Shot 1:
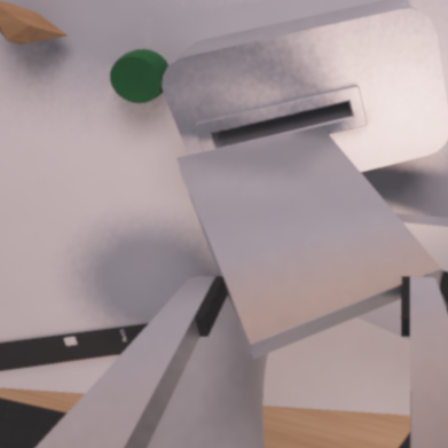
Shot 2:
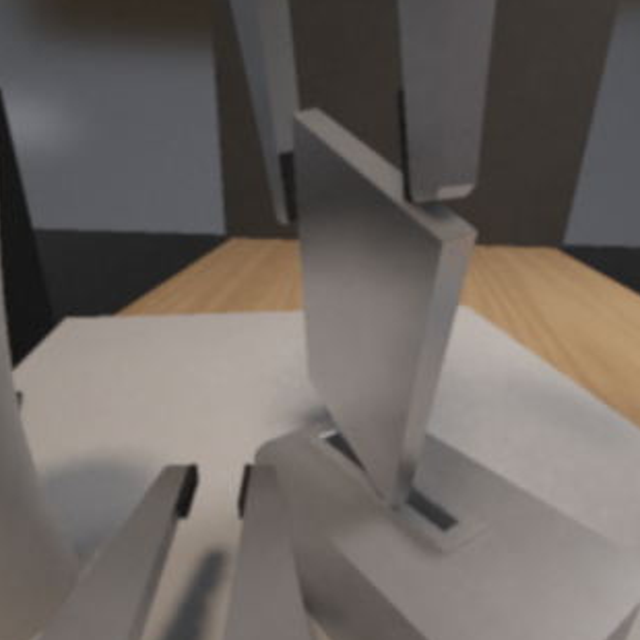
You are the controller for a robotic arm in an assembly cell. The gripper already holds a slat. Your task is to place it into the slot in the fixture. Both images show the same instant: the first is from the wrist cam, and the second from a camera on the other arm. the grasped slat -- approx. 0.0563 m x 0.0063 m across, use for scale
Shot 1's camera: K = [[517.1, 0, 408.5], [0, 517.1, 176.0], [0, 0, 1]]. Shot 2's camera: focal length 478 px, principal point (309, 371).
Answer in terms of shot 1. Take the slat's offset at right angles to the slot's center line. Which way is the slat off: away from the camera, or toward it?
away
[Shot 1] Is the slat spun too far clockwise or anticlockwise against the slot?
clockwise
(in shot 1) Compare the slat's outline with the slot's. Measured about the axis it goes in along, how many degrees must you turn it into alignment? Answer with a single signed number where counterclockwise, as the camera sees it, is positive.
+10 degrees
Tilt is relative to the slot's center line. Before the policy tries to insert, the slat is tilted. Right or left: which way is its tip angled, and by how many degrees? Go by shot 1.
Left, 23 degrees
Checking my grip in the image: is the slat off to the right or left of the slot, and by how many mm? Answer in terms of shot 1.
Left, 10 mm
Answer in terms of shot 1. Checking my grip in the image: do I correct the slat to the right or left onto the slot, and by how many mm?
Right, 10 mm
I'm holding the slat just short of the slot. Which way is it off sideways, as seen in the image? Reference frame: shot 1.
Left.
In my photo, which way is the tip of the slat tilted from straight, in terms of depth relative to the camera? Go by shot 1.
Toward the camera
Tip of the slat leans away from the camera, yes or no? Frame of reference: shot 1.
No
